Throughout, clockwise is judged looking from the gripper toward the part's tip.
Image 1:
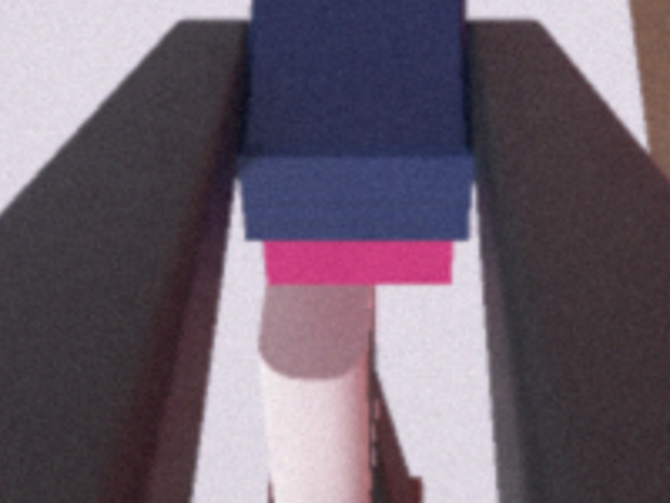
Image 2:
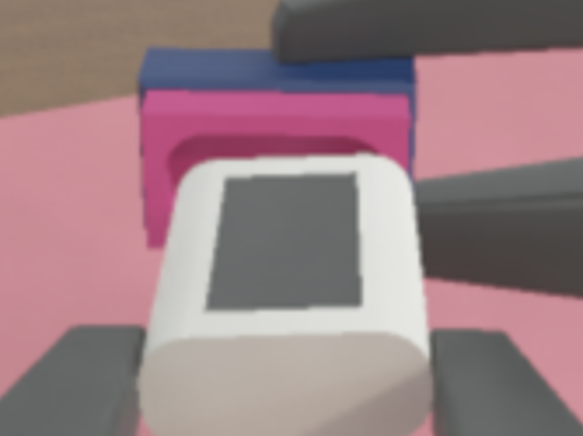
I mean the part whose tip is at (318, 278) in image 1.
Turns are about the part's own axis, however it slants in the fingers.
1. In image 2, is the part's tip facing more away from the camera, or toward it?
away

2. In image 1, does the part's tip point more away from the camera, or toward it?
toward

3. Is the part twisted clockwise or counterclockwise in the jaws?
counterclockwise
